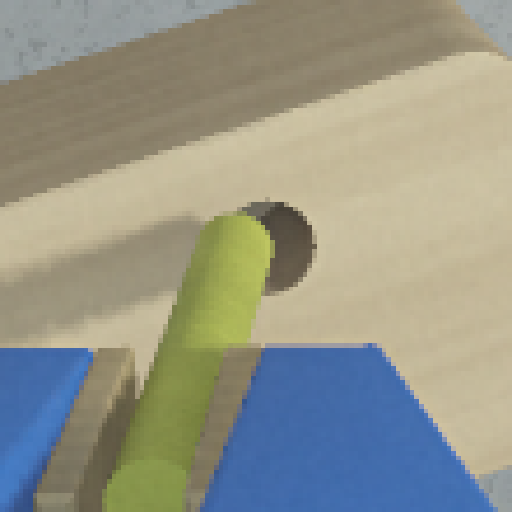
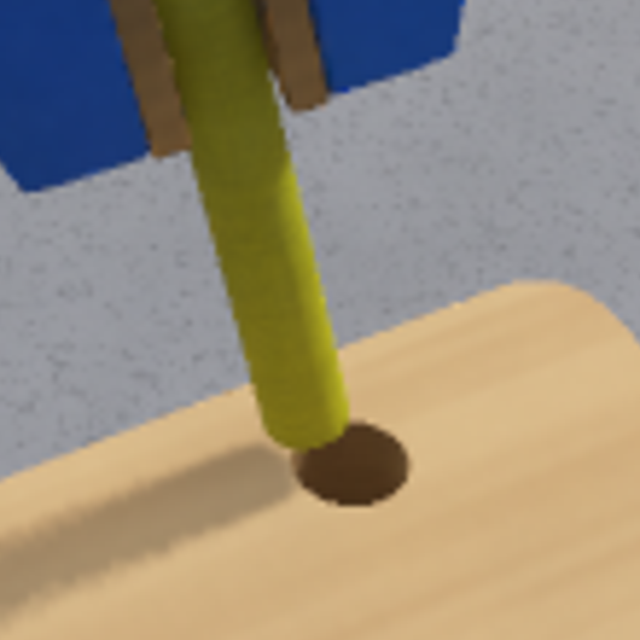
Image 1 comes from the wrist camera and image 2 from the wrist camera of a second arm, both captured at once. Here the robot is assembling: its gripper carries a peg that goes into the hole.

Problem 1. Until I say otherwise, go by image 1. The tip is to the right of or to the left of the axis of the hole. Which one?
Left

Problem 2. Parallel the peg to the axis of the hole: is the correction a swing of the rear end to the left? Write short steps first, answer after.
Tip at (234, 248)
30 mm back along its center line: (183, 409)
If it were straight, that would be at (290, 399)
The difference has a component of 102.9 px to the left
At about 15.96 px/mm, that's 102.9 / 15.96 = 6.4 mm
Its rear end leans asin(6.4 / 30) = 12° that way, so its tip points to the right
So: No

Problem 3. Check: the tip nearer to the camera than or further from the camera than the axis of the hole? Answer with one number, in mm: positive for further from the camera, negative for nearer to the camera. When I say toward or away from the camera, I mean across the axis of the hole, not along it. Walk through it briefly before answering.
Image 1: tip at (234, 248), hole at (266, 248)
Image 2: tip at (306, 415), hole at (350, 463)
Let g be the gap along the axis, d the offset away from image 1's camera, and s the offset to the right in image 1
s ≈ -2.2 mm
In image 1 it looks -0.9 mm out along the axis: 0.34 g + 0.94 d + 0.02 s = -0.9
In image 2 it looks 2.8 mm out along the axis: 0.69 g - 0.57 d + 0.44 s = 2.8
Solving: g = 3.6 mm, d = -2.2 mm
So: -2.2

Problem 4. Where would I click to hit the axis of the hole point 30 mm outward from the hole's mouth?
(325, 395)

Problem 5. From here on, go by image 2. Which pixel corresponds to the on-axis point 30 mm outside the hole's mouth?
(382, 105)

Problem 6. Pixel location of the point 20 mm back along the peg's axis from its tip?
(251, 199)

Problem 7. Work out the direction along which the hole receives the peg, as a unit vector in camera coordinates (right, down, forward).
[0.01, 0.62, 0.78]

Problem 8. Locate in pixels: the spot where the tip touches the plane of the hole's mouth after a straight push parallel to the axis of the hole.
(303, 454)

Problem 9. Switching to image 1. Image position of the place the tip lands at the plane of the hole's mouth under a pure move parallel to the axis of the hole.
(229, 233)

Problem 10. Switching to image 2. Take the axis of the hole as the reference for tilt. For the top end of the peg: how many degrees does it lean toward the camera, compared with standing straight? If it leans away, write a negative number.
+5°

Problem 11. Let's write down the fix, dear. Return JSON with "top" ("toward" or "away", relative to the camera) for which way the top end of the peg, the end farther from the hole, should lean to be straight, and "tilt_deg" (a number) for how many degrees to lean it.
{"top": "away", "tilt_deg": 5}
